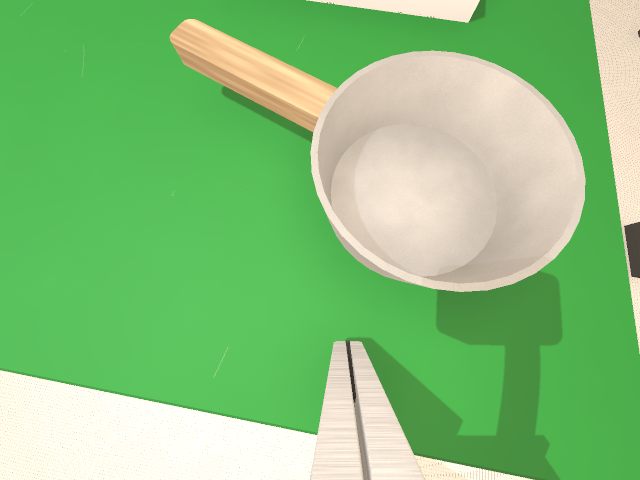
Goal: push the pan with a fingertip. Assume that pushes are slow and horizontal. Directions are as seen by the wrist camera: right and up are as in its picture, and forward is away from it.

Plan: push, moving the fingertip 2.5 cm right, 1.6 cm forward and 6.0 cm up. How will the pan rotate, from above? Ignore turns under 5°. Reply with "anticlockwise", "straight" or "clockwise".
straight

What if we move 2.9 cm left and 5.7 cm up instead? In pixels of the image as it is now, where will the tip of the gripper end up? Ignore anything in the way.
(294, 237)

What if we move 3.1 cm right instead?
(404, 344)
